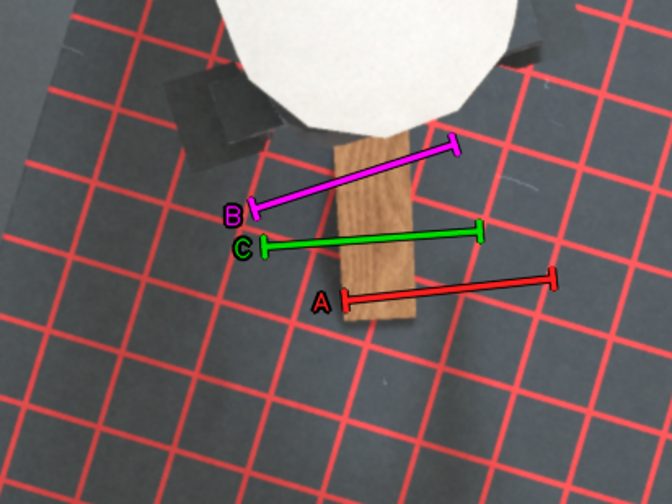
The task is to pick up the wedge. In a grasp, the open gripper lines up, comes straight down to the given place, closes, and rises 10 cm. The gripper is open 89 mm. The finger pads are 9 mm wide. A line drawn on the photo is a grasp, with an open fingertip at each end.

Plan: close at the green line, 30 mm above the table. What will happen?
The fingers miss it, and close on air.
